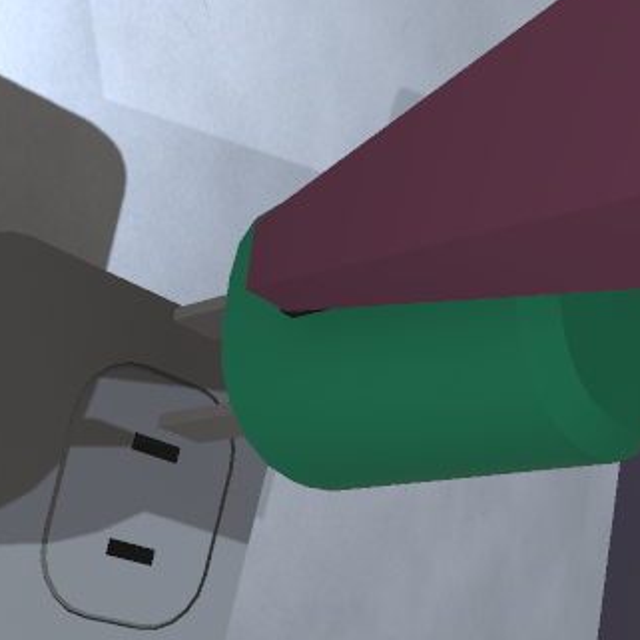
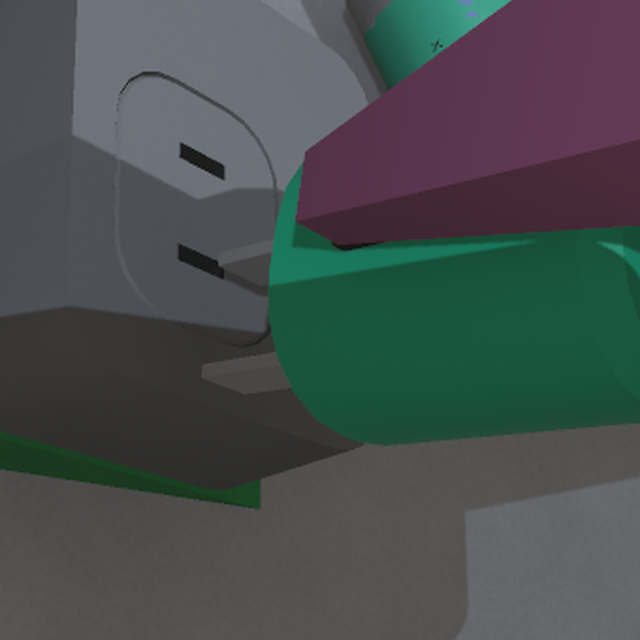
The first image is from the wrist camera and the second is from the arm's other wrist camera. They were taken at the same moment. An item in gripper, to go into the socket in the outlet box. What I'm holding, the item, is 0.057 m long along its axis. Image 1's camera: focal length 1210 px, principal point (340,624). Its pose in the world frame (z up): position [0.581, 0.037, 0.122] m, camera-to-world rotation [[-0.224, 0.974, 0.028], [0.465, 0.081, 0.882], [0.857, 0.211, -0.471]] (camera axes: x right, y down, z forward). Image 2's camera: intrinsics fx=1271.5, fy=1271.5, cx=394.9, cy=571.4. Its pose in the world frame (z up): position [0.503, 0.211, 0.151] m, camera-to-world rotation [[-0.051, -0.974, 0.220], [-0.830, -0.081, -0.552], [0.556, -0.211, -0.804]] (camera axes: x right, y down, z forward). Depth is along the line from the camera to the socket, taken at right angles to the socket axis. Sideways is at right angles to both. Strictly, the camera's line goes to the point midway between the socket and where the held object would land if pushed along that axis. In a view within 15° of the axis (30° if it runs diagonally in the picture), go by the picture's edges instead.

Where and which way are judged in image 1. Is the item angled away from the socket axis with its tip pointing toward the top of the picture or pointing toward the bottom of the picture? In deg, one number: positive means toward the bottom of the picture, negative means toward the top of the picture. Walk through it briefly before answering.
Tip at (185,376)
50 mm back along its center line: (555,299)
If it were straight, that would be at (535,395)
The difference has a component of 100.6 px toward the top of the picture
At about 11.64 px/mm, that's 100.6 / 11.64 = 8.6 mm
Its tail end leans asin(8.6 / 50) = 10° that way, so its tip points toward the bottom of the picture
=> 10

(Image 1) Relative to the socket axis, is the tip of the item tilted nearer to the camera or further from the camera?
Nearer

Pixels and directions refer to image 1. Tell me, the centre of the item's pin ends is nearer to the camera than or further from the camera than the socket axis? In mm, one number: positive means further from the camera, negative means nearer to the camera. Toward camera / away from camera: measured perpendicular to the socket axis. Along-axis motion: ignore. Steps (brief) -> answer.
Image 1: tip at (185,376), socket at (143,500)
Image 2: tip at (230,324), socket at (201,211)
Let g be the gap along the axis, d the offset away from image 1's camera, and s the offset downward in image 1
s ≈ -14.8 mm
In image 1 it looks 2.4 mm out along the axis: 0.59 g + 0.8 d + 0.07 s = 2.4
In image 2 it looks -3.2 mm out along the axis: 0.75 g - 0.57 d + 0.34 s = -3.2
Solving: g = 3.7 mm, d = 1.6 mm
=> 1.6

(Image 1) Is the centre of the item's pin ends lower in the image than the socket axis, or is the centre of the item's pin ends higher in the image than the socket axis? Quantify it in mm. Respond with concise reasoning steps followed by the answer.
Tip at (185,376), socket at (143,500)
Gap along the axis ≈ 3.7 mm
Pushed straight in, it lands at (166,375)
Its miss has a component of 126.3 px toward the top of the picture
Scale that way ≈ 8.52 px/mm
Offset = 126.3 / 8.52 = 14.8 mm
=> 14.8 mm higher
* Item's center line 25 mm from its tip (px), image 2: (398,291)
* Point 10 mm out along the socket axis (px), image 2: (262,178)
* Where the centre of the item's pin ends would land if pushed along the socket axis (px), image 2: (208,334)
